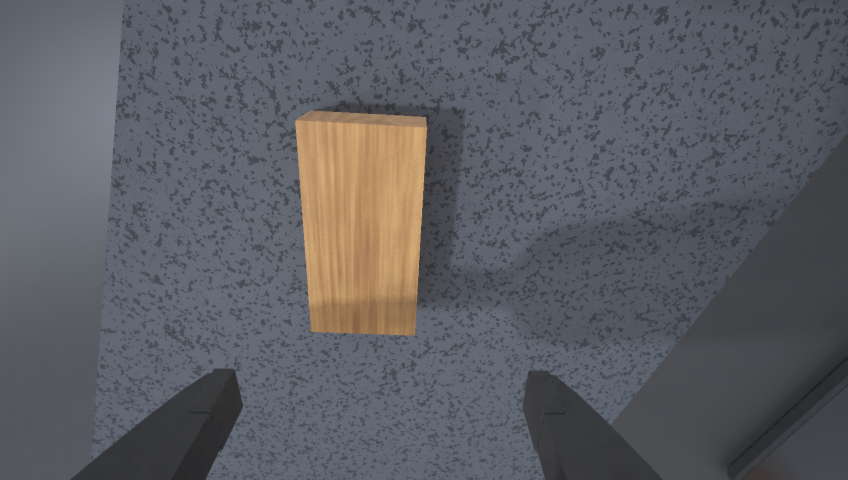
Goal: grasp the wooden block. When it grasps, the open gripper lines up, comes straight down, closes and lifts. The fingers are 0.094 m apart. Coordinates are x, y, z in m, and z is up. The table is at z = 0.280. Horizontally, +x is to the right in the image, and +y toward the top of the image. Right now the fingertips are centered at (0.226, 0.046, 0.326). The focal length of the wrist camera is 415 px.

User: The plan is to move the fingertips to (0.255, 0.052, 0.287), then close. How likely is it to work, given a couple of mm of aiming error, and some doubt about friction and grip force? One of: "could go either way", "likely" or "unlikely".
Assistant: unlikely
